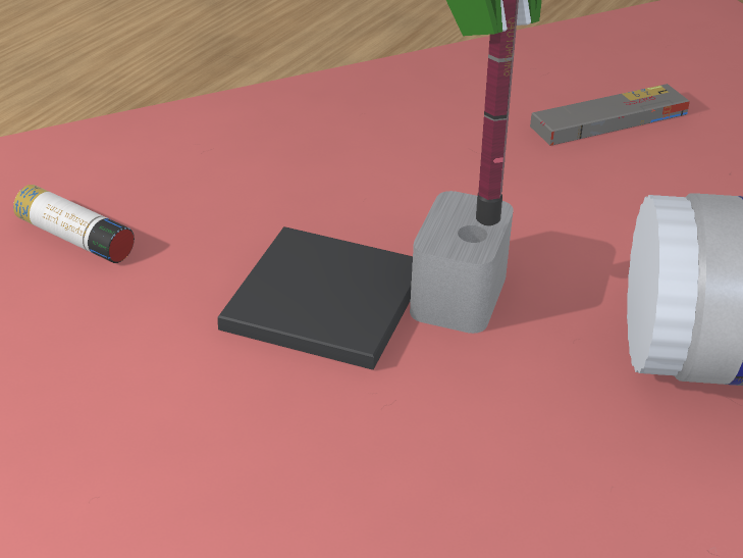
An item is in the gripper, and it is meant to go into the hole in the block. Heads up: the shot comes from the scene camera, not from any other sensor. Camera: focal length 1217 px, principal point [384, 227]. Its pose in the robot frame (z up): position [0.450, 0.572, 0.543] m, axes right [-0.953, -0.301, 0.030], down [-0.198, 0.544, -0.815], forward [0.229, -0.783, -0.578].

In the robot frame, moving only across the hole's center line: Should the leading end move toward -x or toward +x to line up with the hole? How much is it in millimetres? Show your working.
Move to the right ≈ -4.9 mm, along [-0.98, -0.19, 0.00]
Move away from the viewer ≈ 0.1 mm, along [0.19, -0.98, 0.00]
x: -4.9 × -0.98 + 0.1 × 0.19 = 4.8 mm
Answer: +x, 4.8 mm
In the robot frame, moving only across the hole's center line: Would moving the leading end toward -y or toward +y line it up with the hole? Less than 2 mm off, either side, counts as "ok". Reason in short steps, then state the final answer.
Move to the right ≈ -4.9 mm, along [-0.98, -0.19, 0.00]
Move away from the viewer ≈ 0.1 mm, along [0.19, -0.98, 0.00]
y: -4.9 × -0.19 + 0.1 × -0.98 = 0.8 mm
Answer: ok
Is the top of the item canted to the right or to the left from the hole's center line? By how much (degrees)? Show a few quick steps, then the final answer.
Leading end at [488, 220]
50 mm back along its center line: [498, 92]
If it were straight, that would be at [500, 93]
The difference has a component of 2.3 px to the left
At about 3.1 px/mm, that's 2.3 / 3.1 = 0.7 mm
Its top leans asin(0.7 / 50) = 1° that way, so its leading end points to the right
Answer: left, 1 deg
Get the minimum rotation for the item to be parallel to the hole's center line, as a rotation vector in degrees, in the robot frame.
[0, -1, 0]
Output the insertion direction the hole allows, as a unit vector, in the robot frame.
[0.00, 0.00, -1.00]
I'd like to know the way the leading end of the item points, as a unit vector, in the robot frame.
[-0.02, 0.00, -1.00]
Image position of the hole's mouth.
[472, 233]
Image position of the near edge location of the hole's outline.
[471, 242]
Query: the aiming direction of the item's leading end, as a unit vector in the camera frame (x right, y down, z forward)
[-0.02, 0.82, 0.57]
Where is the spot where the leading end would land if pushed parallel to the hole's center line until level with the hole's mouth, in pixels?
[486, 235]
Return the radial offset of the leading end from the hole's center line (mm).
4.9 mm
